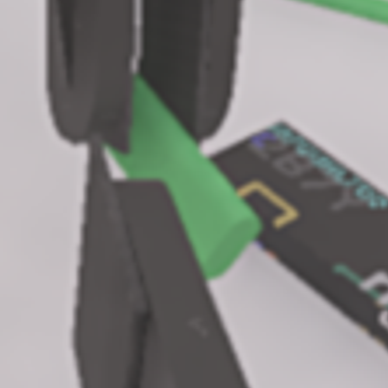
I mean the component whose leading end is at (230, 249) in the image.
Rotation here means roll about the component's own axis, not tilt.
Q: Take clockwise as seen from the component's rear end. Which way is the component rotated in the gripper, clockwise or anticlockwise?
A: anticlockwise
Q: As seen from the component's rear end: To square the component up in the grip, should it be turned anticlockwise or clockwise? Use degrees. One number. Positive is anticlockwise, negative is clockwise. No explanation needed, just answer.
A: -23
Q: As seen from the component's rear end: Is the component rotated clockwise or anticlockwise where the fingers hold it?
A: anticlockwise
